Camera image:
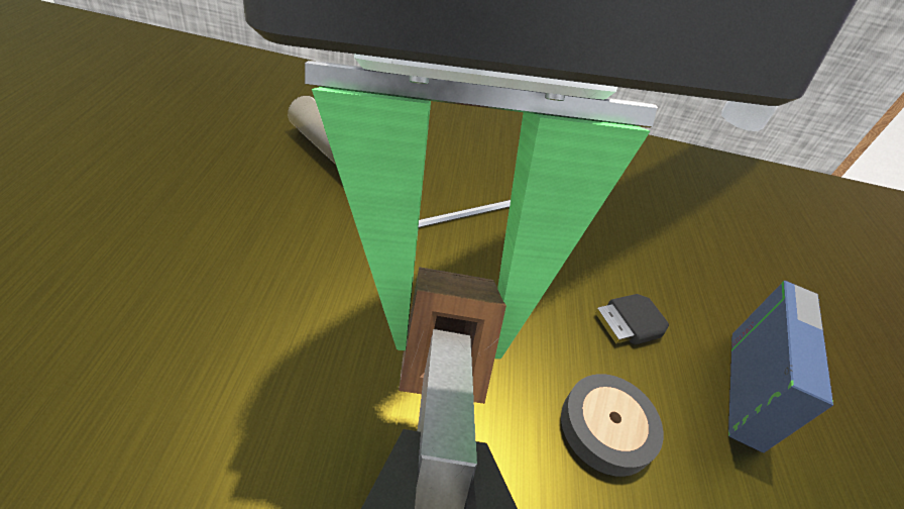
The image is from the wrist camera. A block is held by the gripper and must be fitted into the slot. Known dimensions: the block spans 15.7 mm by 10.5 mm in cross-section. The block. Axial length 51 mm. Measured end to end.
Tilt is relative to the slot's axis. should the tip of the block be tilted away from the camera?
yes
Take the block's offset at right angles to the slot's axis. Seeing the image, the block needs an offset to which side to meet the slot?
The right
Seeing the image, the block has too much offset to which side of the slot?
The left
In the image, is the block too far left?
Yes
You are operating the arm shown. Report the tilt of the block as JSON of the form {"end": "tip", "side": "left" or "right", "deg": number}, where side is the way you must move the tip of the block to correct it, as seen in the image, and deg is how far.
{"end": "tip", "side": "left", "deg": 4}
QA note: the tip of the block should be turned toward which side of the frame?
Left
